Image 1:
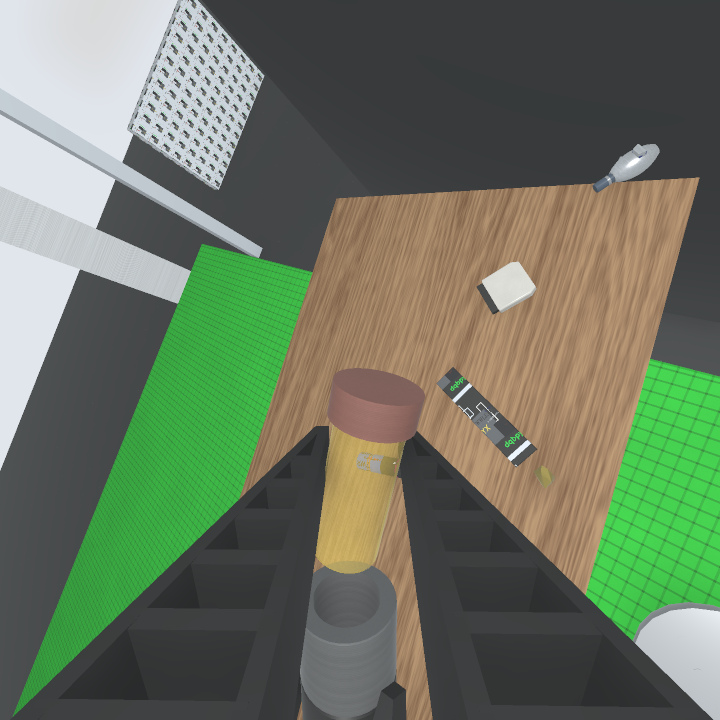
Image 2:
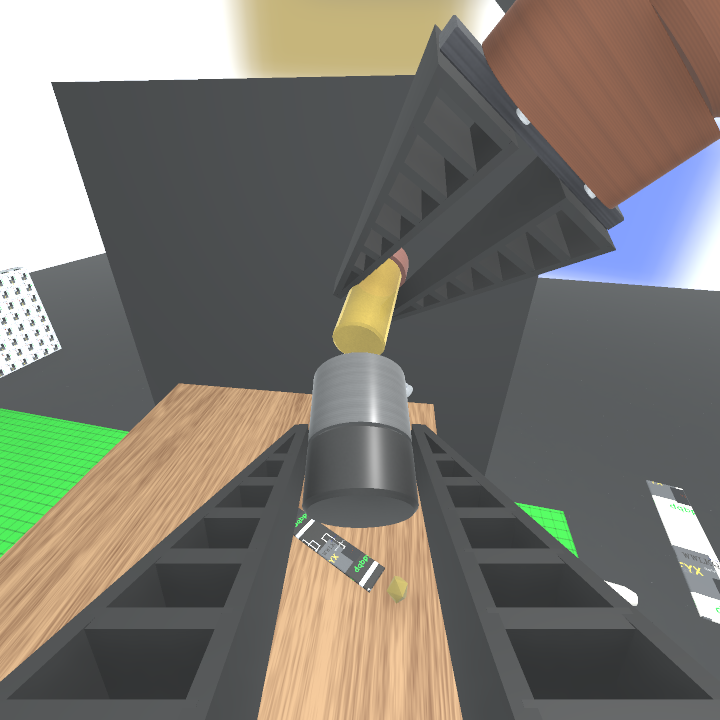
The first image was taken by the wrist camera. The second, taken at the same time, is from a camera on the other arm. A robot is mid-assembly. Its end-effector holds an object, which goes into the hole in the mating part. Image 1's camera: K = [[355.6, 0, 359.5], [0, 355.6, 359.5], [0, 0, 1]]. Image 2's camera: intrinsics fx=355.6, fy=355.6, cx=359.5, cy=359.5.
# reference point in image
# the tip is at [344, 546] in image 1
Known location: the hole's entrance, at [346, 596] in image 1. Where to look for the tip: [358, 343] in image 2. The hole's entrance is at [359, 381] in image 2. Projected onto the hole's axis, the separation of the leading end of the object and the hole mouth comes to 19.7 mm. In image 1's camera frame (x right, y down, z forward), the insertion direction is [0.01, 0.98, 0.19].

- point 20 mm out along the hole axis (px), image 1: [345, 546]
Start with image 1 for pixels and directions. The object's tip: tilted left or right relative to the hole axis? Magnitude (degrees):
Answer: 10.8° left
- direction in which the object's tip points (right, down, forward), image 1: [-0.18, 0.94, 0.29]
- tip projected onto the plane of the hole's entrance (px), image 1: [345, 596]
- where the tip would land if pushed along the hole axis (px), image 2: [358, 381]
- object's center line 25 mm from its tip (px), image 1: [357, 486]
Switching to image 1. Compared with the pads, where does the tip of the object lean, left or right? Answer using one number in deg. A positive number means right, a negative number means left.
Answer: -10.4
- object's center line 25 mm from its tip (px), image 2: [369, 305]
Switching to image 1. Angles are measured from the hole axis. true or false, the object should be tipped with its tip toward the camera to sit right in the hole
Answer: true
